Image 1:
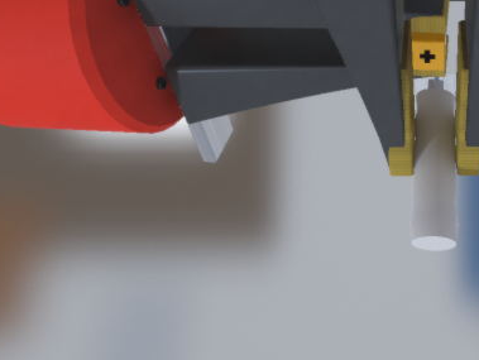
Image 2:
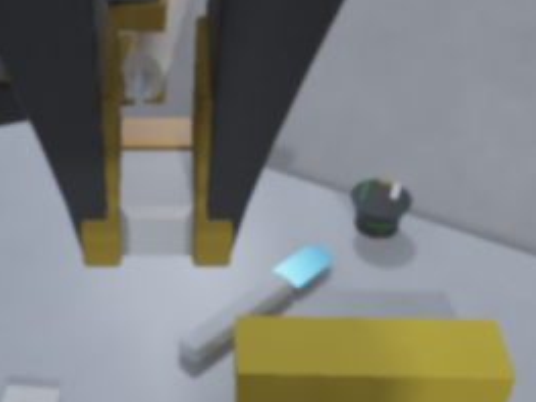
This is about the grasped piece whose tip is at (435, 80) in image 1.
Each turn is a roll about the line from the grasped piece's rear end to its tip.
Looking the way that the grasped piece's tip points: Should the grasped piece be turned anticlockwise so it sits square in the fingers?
yes
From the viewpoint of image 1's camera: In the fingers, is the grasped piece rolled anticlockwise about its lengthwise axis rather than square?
no
